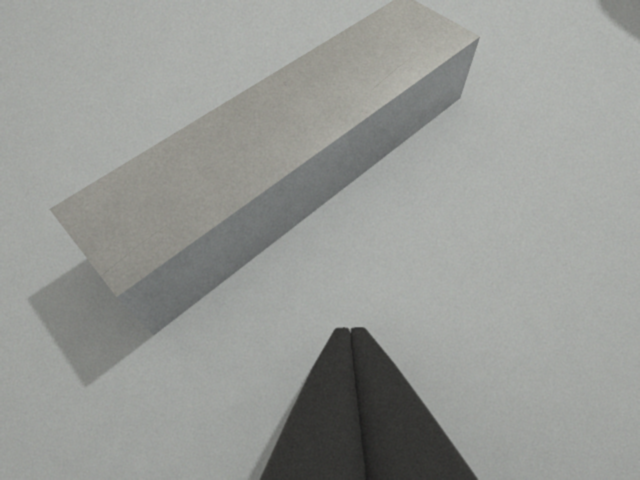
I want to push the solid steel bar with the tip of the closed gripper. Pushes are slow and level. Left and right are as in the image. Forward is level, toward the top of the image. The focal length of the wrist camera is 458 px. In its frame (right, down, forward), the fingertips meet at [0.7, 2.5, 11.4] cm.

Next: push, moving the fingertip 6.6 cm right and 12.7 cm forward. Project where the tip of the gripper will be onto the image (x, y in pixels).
[507, 23]

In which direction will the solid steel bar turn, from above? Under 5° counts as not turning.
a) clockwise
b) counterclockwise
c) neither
c
